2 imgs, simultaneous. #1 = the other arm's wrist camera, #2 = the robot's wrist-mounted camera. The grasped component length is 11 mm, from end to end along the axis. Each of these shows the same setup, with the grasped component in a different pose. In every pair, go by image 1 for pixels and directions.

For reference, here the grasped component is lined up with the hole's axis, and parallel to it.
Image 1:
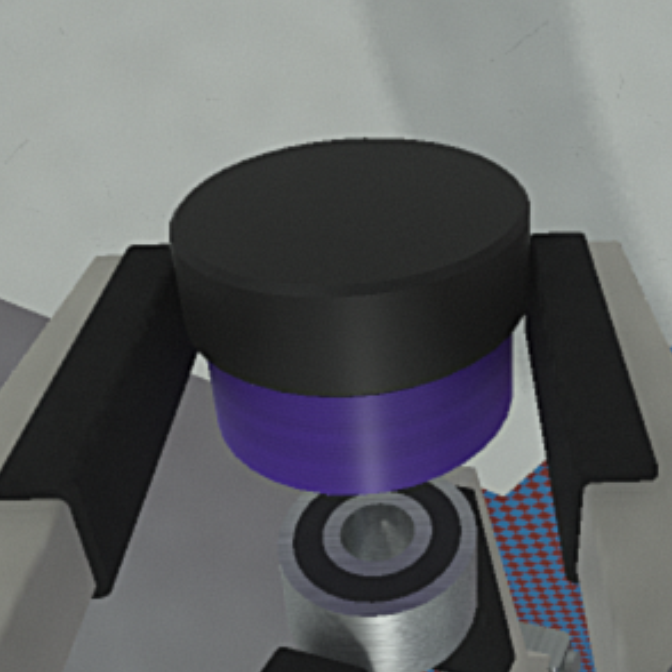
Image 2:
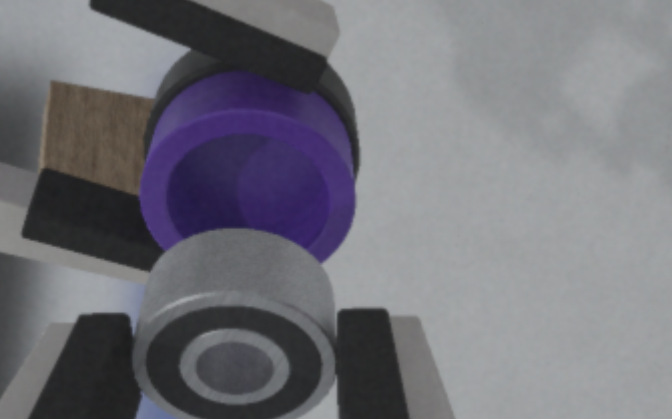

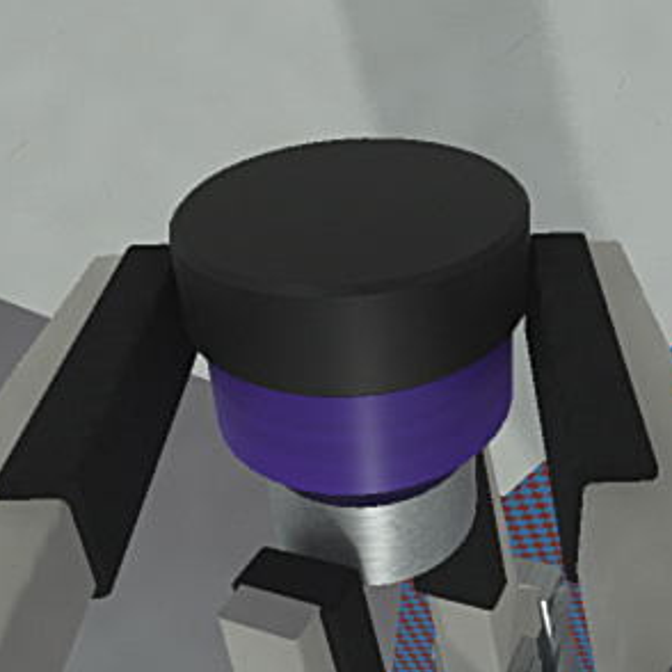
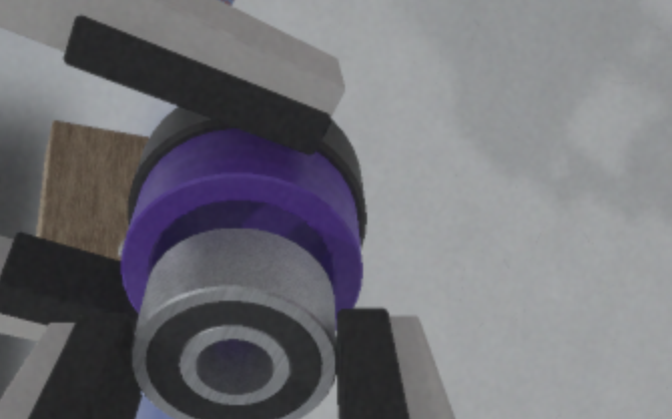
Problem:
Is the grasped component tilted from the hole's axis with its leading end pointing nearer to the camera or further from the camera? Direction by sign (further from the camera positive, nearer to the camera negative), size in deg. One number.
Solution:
0
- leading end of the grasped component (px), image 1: [369, 428]
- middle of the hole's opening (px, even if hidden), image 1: [366, 390]

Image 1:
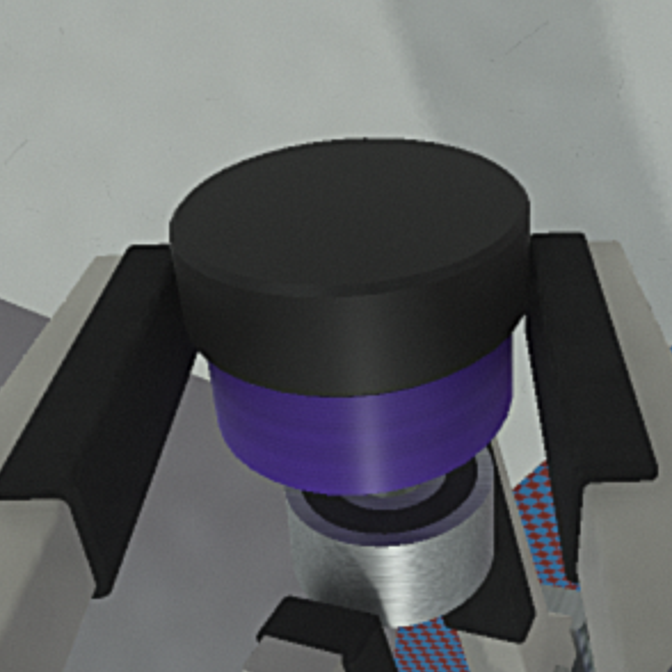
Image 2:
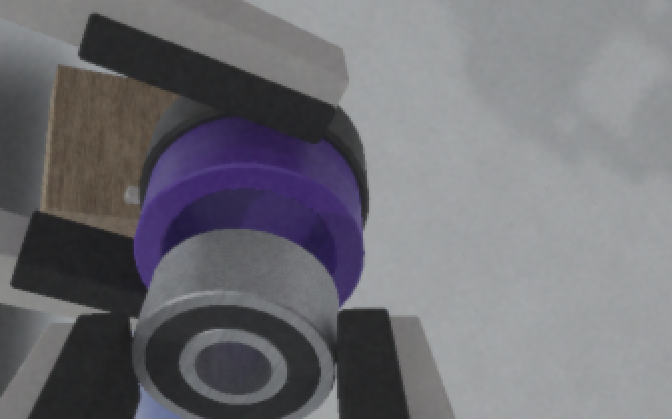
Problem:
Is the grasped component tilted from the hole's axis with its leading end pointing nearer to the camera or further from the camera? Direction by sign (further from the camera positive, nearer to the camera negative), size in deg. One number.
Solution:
4
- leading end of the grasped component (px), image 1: [389, 469]
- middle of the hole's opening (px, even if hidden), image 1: [366, 390]

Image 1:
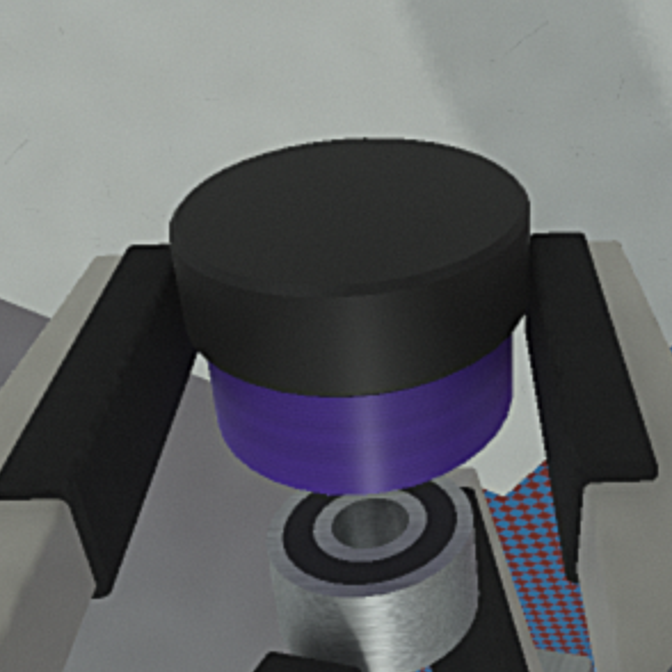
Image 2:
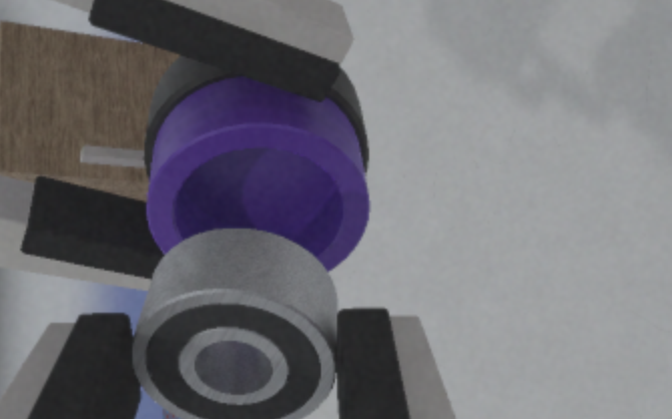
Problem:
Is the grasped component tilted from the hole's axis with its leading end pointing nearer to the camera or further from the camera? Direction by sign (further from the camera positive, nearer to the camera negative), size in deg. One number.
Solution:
9
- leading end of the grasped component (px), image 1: [370, 522]
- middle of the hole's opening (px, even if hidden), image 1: [366, 390]

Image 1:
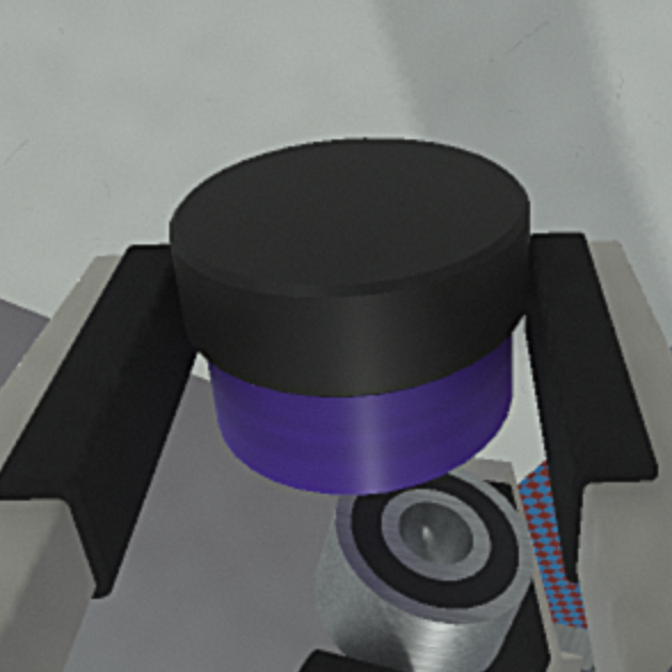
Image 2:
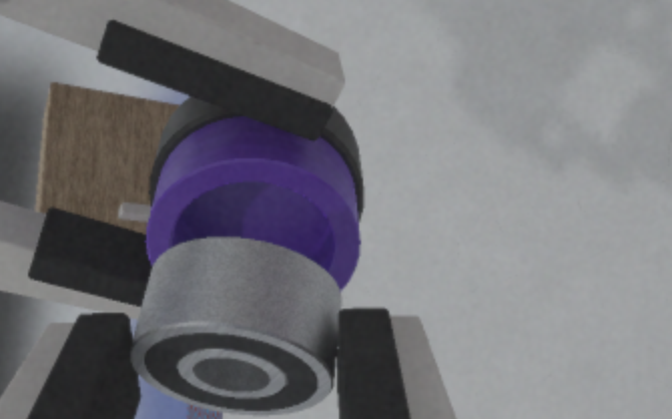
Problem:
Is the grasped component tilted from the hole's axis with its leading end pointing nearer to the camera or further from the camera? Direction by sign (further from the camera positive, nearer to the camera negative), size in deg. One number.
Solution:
-2
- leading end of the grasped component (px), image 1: [436, 532]
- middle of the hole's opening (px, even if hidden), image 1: [366, 390]
